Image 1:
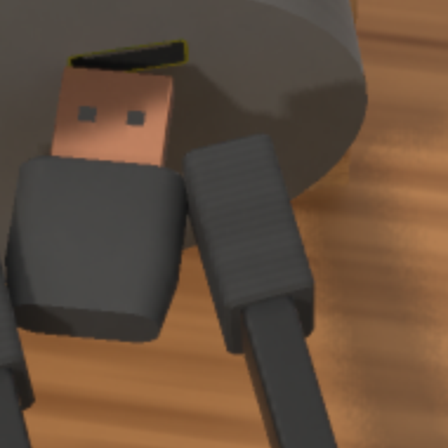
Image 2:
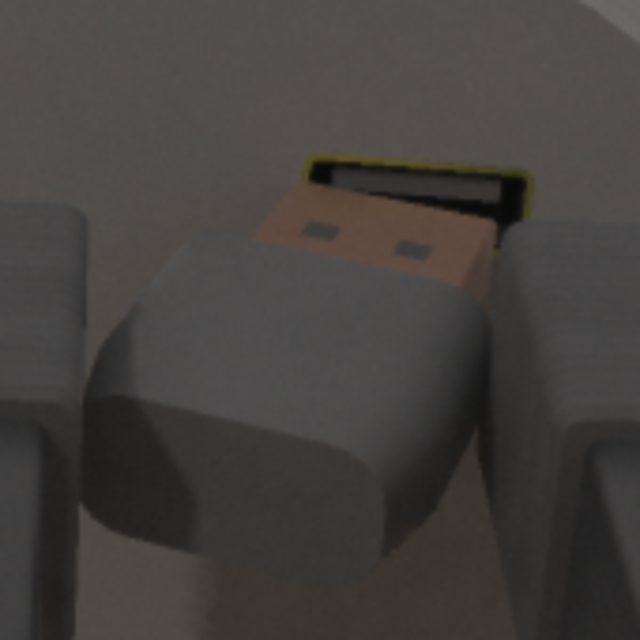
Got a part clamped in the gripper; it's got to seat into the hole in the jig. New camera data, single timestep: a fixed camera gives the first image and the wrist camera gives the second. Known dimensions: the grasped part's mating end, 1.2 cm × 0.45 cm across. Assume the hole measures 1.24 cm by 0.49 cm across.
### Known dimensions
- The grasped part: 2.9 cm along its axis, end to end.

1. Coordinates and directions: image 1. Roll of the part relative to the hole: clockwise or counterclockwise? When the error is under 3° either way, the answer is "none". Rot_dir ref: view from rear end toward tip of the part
none

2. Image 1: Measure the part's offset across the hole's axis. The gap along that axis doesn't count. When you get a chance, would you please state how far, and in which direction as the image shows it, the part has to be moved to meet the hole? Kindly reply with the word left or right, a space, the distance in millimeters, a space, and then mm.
right 1 mm

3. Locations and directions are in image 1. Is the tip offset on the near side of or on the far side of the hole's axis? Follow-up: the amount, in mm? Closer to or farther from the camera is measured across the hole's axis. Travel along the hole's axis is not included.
far side, 1 mm

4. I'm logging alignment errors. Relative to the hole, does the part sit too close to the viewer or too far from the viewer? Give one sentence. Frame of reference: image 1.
It sits too far from the viewer.

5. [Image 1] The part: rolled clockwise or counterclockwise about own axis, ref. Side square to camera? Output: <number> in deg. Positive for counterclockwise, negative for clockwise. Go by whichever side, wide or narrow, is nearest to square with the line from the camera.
7

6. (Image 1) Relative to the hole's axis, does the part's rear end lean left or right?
left

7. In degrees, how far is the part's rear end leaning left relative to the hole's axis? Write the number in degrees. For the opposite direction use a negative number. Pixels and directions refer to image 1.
15
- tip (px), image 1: [119, 79]
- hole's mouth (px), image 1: [128, 59]
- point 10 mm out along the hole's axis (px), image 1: [141, 140]
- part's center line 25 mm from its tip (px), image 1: [89, 288]
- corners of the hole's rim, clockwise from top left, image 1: [70, 57], [183, 40], [185, 61], [73, 78]
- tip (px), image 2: [391, 233]
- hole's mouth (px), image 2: [415, 204]
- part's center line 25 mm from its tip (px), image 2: [251, 449]
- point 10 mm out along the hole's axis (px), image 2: [415, 290]
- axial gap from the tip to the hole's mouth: 2 mm
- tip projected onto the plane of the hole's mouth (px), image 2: [391, 219]
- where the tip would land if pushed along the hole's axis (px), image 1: [117, 65]
